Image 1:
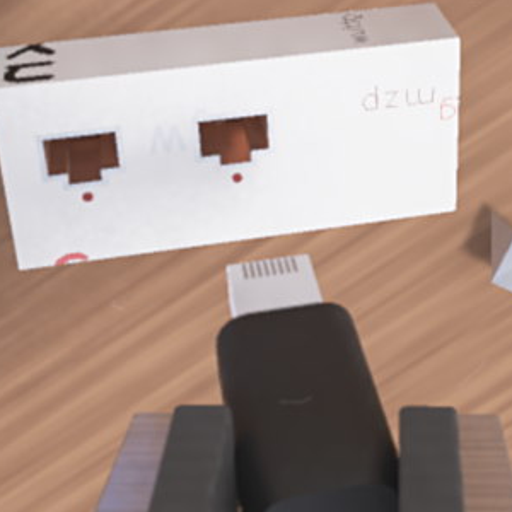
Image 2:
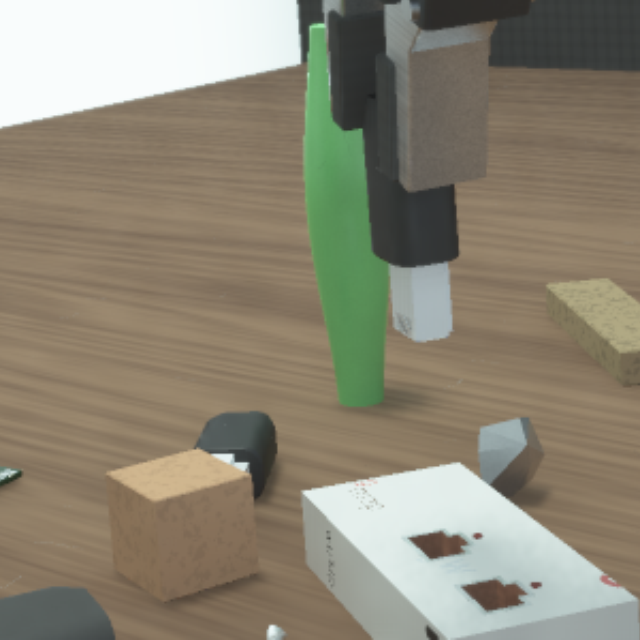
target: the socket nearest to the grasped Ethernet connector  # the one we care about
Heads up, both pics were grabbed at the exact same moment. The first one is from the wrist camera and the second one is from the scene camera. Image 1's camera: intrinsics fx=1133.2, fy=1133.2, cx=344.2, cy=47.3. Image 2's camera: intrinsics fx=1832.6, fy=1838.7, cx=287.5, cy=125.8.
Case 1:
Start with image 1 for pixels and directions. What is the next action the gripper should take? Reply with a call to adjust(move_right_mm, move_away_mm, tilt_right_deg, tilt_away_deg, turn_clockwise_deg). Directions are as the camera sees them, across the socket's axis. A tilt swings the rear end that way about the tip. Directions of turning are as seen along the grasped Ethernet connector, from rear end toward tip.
adjust(-0.1, 0.3, 0, 0, 0)
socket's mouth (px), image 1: (234, 135)
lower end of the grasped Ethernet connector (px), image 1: (268, 277)
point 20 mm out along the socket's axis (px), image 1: (248, 196)
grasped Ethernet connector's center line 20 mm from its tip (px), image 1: (291, 370)
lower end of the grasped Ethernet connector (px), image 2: (421, 333)
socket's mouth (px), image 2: (436, 545)
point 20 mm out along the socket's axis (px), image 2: (430, 445)
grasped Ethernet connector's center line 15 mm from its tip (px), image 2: (415, 255)
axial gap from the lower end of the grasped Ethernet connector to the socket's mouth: 42 mm
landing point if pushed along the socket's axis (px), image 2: (434, 545)
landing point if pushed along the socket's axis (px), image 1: (233, 133)
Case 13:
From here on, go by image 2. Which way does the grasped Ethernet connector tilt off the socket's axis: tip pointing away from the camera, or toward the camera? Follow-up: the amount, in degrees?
0.0 degrees
